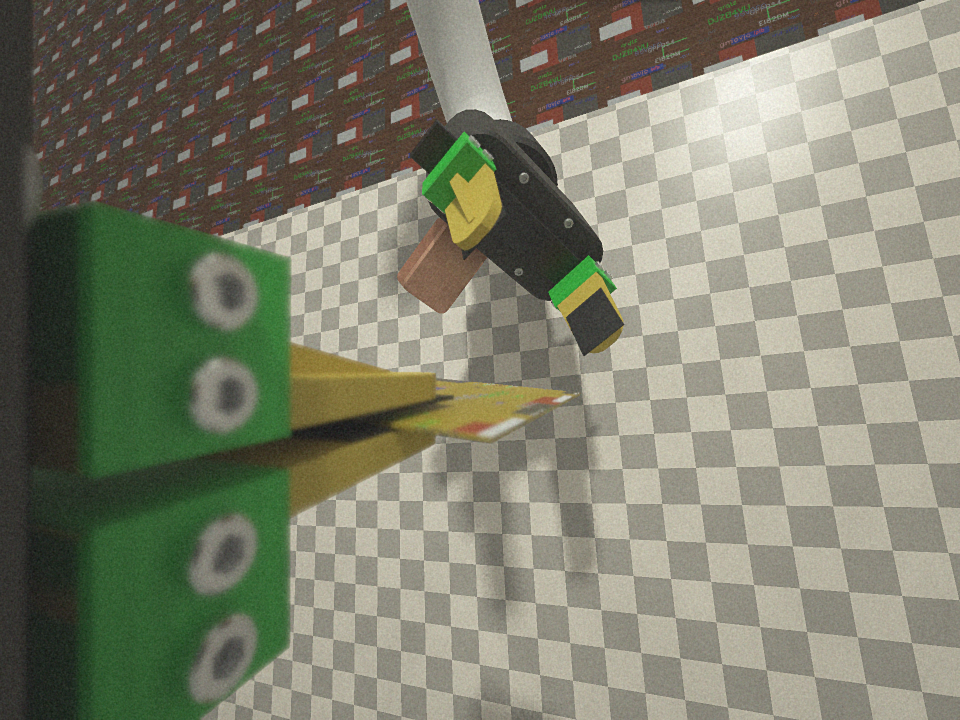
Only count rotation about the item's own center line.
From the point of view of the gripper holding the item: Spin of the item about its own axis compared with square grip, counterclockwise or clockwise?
Clockwise
